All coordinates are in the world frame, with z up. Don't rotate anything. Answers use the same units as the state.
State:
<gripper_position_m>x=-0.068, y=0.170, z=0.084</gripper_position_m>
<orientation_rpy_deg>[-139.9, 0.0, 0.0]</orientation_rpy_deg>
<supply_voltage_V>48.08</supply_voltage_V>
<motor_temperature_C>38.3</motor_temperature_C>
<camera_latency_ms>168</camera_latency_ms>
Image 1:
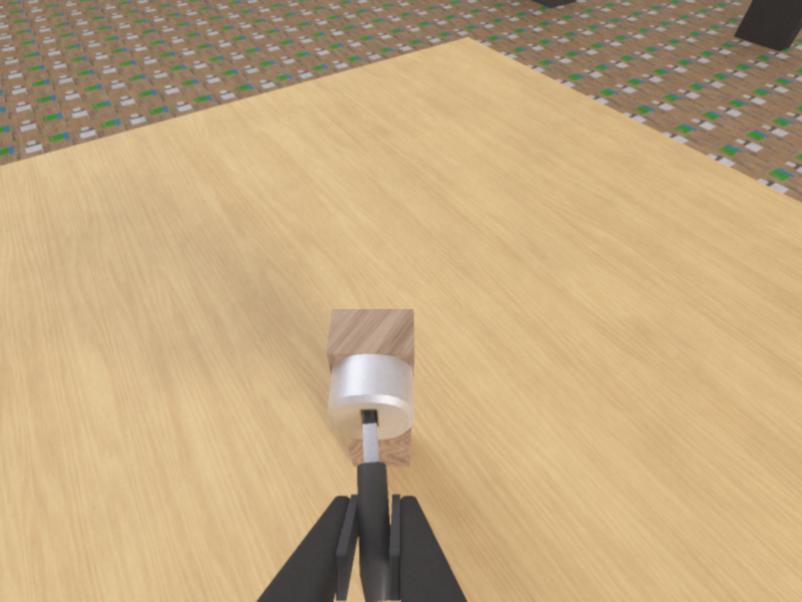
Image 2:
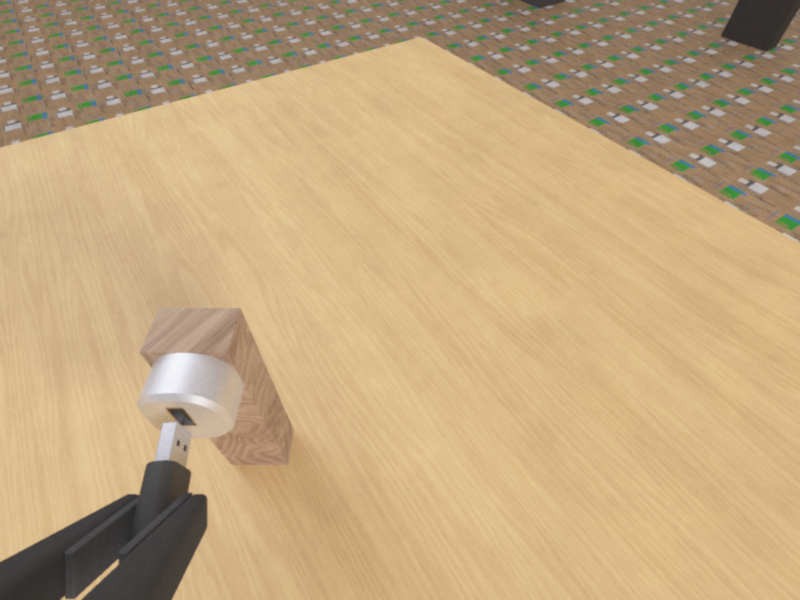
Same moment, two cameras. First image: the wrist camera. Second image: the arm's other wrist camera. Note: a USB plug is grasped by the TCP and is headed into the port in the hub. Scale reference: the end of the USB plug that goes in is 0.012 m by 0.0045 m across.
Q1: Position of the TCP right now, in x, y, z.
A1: x=-0.068, y=0.170, z=0.084
